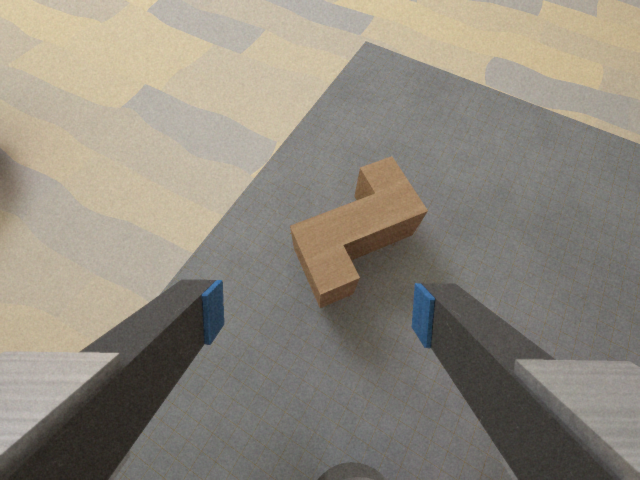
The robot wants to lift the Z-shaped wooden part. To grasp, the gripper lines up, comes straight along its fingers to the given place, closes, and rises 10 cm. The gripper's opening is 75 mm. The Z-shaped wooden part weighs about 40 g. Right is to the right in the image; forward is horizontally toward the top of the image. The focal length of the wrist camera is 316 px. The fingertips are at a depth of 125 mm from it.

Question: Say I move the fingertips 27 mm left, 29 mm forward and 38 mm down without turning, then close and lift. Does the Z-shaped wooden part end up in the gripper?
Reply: No.

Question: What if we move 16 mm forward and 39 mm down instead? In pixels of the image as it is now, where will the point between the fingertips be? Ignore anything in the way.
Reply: (318, 291)

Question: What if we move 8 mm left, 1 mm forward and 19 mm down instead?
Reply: (301, 311)
